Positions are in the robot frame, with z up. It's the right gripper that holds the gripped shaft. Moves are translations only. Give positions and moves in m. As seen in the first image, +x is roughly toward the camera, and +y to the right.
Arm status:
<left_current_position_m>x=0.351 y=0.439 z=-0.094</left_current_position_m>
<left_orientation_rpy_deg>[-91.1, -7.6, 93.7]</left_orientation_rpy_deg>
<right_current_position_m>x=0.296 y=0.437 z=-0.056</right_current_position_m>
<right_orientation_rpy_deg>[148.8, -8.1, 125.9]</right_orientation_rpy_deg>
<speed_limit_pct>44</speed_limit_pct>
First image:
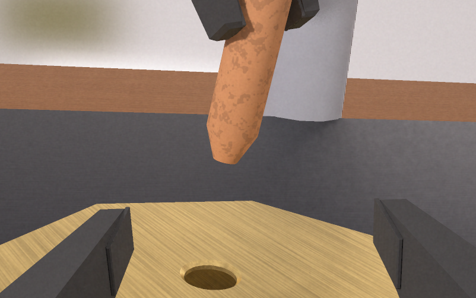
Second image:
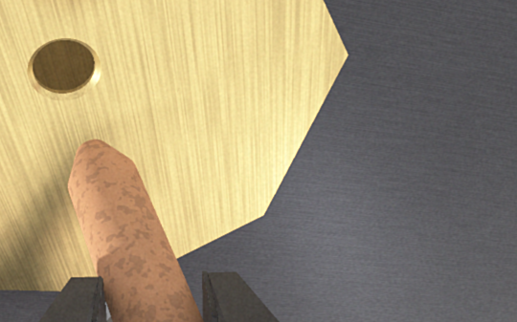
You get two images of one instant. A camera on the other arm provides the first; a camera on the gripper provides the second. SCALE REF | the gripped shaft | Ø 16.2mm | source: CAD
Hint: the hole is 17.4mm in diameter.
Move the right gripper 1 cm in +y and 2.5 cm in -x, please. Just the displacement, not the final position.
x=-0.025 y=0.010 z=0.000
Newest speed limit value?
44%
